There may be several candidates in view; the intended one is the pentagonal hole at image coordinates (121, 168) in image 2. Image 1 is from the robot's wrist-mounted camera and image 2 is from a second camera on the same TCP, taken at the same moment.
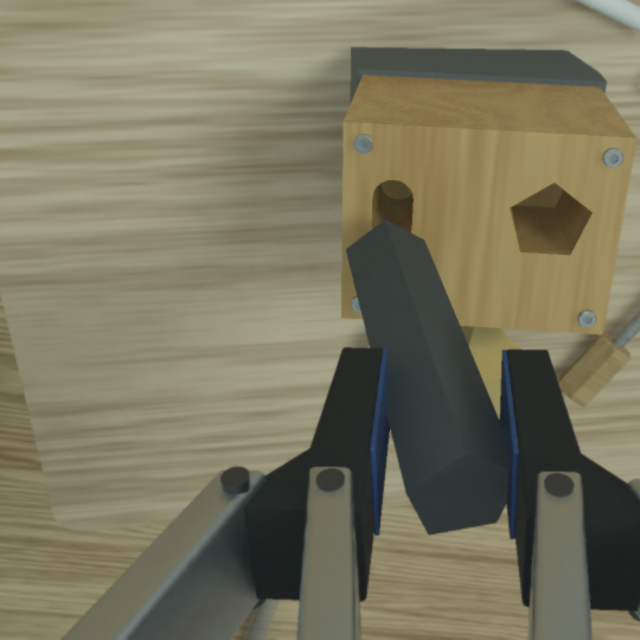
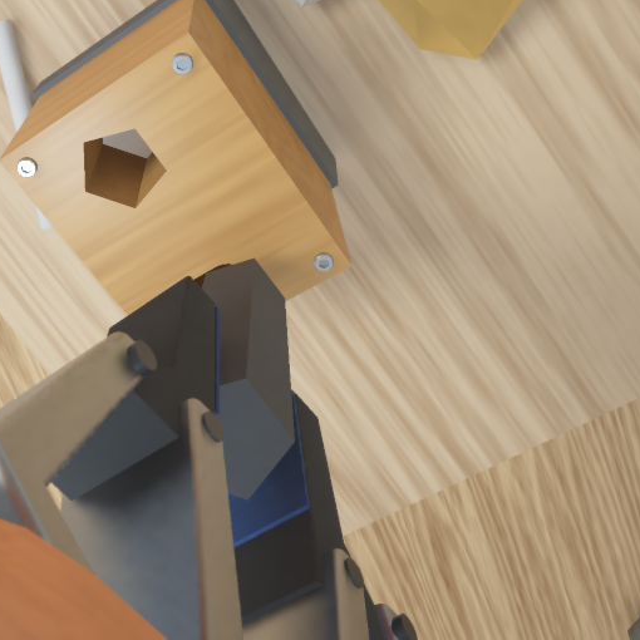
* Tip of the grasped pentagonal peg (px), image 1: (385, 255)
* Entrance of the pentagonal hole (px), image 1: (549, 222)
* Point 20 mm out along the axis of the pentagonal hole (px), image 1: (559, 255)
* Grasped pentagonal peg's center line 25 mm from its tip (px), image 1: (404, 312)
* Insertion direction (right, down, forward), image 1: [0.06, -0.40, 0.91]
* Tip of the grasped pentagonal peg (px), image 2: (241, 297)
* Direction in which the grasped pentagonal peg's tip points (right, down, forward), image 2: [0.13, -0.16, 0.98]
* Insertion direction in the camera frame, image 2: [0.07, -0.42, 0.90]
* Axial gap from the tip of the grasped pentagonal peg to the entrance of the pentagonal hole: 10 mm
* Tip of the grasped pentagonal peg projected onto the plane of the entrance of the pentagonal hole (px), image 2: (240, 277)
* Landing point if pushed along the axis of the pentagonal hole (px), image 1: (388, 239)
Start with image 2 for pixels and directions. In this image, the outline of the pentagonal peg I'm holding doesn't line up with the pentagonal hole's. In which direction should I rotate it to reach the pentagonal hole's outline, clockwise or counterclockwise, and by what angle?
Clockwise, 4°.
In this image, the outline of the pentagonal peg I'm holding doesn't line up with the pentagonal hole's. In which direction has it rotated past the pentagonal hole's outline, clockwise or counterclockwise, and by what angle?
Counterclockwise, 4°.
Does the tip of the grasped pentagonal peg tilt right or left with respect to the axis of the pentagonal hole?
Right
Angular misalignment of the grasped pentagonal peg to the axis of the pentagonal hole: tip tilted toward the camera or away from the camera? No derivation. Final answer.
Away
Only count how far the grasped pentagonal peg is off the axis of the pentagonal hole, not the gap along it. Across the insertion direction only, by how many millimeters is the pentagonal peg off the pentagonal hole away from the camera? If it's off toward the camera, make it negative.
+28 mm
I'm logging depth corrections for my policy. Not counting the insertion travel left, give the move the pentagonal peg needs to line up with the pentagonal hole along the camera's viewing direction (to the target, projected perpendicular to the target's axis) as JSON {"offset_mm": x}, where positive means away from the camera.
{"offset_mm": -28}
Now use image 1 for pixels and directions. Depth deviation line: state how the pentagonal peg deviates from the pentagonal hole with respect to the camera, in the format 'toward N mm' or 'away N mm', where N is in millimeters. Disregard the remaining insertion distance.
away 2 mm
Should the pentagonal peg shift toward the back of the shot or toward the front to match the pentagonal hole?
Toward the front
